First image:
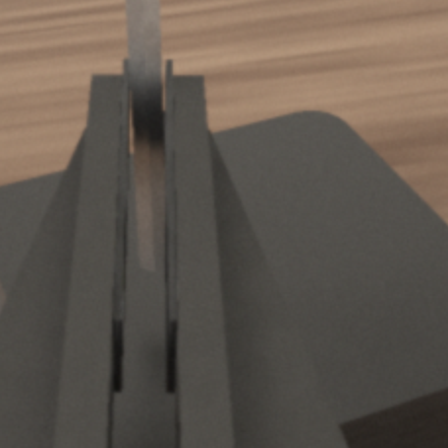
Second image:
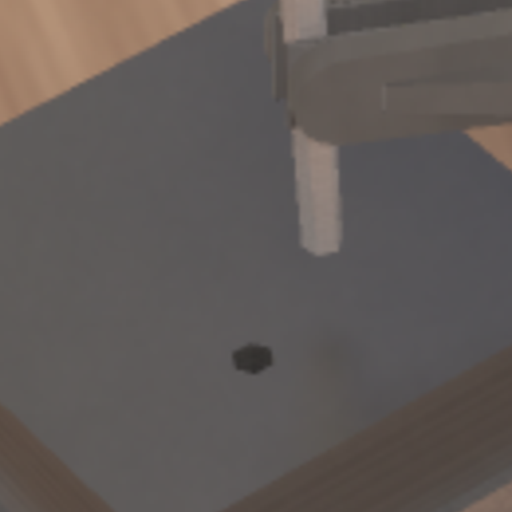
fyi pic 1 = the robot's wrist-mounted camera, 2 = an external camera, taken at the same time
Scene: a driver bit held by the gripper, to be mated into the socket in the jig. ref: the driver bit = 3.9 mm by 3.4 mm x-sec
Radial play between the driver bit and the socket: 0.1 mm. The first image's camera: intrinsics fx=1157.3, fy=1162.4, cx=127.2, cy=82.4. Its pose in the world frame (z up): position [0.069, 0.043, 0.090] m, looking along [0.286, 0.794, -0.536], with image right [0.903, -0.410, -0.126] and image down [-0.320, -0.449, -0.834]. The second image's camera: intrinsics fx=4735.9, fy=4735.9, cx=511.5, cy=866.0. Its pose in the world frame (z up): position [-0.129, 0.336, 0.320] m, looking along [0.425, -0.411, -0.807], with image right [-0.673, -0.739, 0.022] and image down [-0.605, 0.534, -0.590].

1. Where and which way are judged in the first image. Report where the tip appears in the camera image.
(154, 262)
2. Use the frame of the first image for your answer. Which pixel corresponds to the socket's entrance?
(111, 261)
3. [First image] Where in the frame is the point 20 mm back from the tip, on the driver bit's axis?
(147, 116)
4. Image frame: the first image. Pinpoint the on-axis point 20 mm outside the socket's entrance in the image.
(101, 127)
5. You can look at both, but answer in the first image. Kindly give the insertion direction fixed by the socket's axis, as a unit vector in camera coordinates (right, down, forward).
[0.05, 0.86, 0.52]
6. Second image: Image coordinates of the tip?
(322, 243)
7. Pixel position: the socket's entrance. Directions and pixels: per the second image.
(253, 358)
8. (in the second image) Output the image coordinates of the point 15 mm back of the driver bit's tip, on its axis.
(312, 119)
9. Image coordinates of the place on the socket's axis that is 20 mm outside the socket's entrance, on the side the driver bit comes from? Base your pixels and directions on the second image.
(236, 196)
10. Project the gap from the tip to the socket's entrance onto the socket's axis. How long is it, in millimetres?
6.9 mm
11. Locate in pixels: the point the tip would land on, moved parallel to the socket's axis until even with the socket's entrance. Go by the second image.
(327, 297)
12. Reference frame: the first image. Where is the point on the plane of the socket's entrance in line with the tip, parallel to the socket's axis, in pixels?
(156, 307)
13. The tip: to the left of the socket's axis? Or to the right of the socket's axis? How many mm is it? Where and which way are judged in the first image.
5.2 mm right
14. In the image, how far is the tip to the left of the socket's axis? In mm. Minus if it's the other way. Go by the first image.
-5.2
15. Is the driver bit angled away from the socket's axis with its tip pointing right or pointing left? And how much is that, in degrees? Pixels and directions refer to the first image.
0°
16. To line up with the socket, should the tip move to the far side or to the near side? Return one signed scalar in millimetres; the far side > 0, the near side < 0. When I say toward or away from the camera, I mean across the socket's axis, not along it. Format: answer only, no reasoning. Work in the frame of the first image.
9.0
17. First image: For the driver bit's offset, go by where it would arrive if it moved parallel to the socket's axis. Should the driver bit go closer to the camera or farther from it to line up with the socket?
Farther
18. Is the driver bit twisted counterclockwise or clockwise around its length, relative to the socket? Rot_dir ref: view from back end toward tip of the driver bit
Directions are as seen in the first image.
clockwise
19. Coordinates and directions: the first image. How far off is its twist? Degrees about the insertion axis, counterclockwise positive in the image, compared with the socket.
-20
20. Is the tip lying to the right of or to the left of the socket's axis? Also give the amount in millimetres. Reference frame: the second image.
7.4 mm right
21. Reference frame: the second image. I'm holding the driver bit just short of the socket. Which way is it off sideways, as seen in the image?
Right.
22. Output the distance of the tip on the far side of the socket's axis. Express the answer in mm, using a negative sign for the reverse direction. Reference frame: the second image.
7.3
